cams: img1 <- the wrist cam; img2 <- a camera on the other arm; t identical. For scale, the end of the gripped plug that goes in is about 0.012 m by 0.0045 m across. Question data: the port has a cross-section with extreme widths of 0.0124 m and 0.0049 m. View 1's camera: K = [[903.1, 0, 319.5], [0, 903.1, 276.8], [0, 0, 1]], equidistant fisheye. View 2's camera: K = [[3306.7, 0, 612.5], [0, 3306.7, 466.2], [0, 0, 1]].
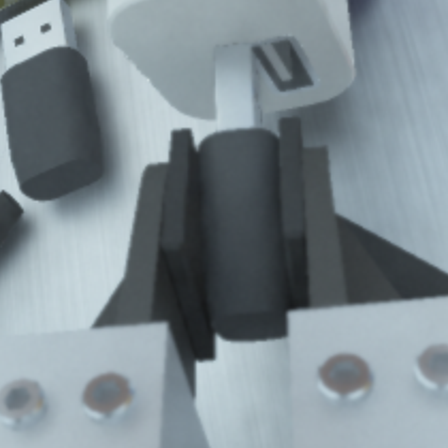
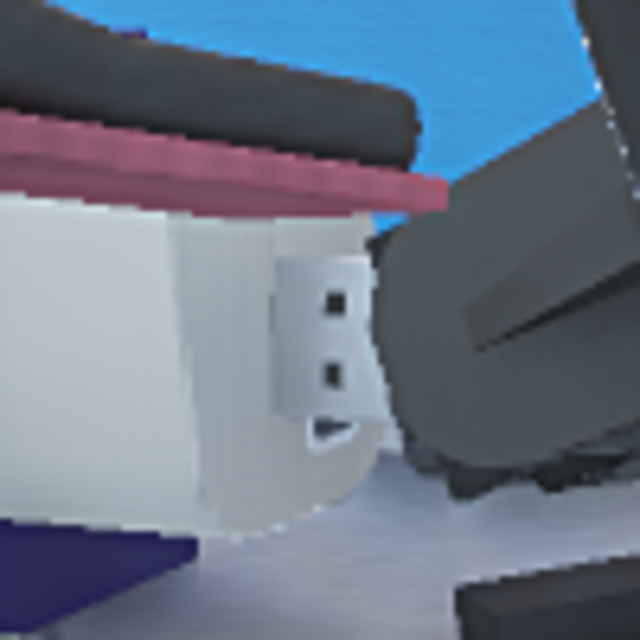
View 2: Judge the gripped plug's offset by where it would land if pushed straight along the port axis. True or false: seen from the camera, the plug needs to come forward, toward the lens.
False

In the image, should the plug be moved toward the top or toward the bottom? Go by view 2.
Bottom

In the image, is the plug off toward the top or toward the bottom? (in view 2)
Top

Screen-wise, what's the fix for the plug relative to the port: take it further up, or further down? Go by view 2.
Take it further down on the screen.

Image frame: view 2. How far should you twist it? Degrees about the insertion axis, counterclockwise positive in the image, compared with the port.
+12
